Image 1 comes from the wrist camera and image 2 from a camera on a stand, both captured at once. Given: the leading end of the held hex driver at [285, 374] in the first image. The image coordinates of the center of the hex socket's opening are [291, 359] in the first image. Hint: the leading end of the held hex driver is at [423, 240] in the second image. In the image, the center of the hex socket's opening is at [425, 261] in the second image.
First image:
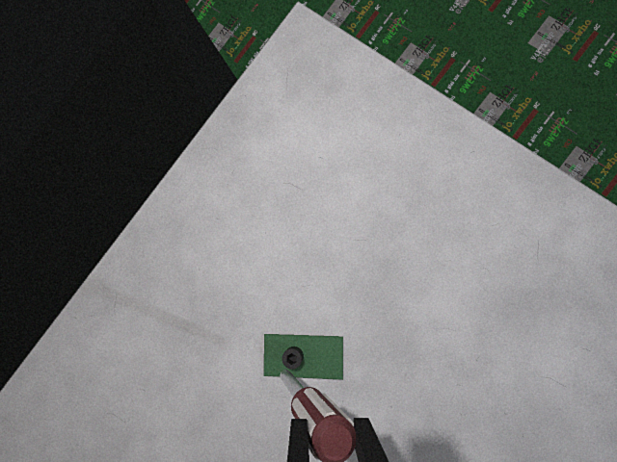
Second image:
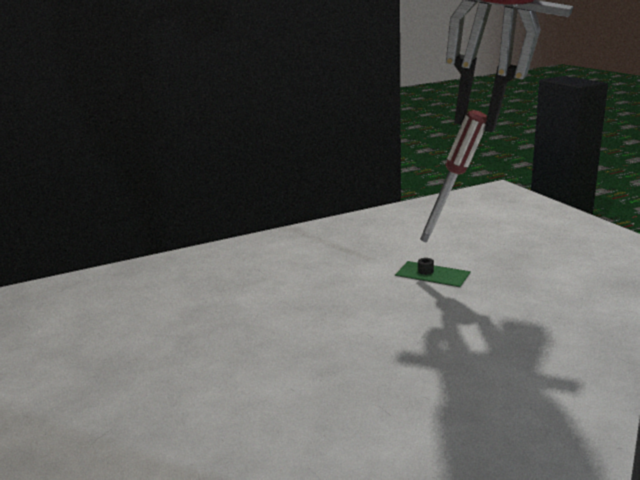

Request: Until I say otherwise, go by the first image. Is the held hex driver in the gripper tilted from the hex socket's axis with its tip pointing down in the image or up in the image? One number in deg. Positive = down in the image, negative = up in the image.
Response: 3
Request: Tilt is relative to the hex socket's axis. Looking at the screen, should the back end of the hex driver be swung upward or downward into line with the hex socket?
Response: downward
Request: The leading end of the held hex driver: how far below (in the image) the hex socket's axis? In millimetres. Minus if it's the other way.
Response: 6.2
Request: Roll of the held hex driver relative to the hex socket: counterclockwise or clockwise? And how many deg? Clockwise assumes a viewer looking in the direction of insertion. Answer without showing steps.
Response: 0 degrees
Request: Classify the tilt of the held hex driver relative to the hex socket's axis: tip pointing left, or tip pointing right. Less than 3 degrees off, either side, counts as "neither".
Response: left
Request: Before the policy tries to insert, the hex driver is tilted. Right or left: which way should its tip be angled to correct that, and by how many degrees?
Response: Right, 21 degrees
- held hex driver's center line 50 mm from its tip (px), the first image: [297, 390]
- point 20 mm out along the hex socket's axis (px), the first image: [287, 364]
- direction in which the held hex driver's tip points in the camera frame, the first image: [-0.22, 0.15, 0.96]
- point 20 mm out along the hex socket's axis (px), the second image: [426, 243]
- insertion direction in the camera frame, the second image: [0.05, 0.92, 0.39]
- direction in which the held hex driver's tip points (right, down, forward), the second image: [-0.29, 0.83, 0.48]
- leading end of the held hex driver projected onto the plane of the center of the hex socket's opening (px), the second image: [423, 263]
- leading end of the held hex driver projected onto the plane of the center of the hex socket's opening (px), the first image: [291, 366]
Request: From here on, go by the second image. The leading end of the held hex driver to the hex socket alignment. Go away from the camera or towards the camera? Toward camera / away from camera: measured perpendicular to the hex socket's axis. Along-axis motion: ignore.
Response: away
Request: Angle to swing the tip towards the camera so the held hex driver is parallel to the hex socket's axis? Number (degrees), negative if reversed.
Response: 4
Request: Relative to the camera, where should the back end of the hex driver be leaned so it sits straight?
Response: Away from the camera
